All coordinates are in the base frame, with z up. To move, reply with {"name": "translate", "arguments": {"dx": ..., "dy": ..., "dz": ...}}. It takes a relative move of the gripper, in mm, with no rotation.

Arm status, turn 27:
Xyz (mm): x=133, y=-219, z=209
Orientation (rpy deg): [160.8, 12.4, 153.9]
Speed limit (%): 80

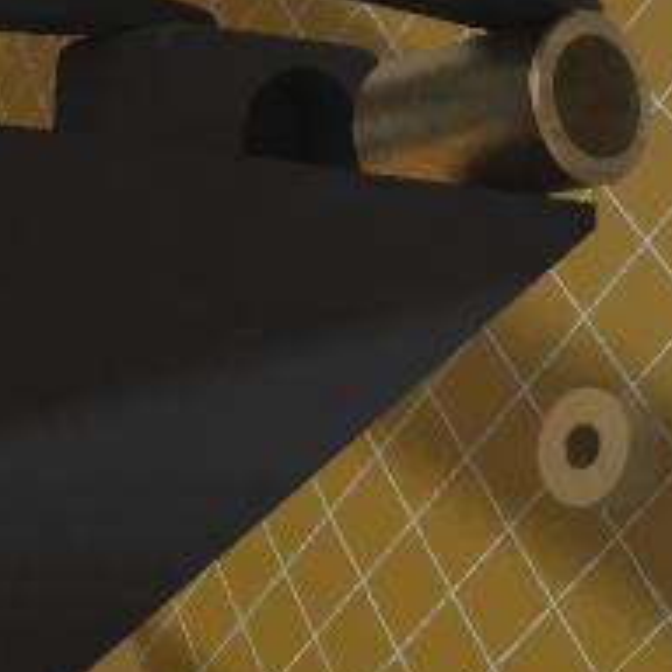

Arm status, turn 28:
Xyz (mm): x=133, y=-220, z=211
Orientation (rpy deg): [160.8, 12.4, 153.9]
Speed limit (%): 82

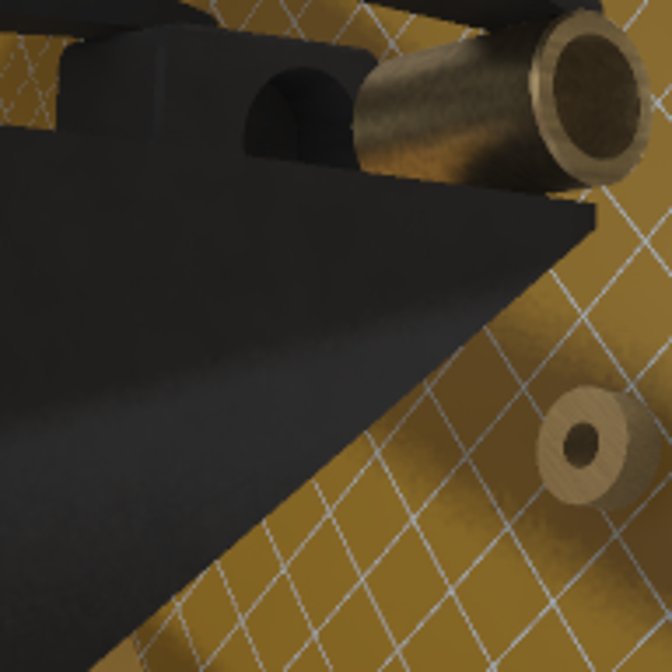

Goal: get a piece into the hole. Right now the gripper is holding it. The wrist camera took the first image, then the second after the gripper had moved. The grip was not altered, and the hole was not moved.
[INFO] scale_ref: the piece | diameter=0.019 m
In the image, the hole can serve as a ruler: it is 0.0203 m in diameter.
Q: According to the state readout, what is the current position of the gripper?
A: x=133, y=-220, z=211
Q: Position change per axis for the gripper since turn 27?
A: x=0, y=-1, z=2
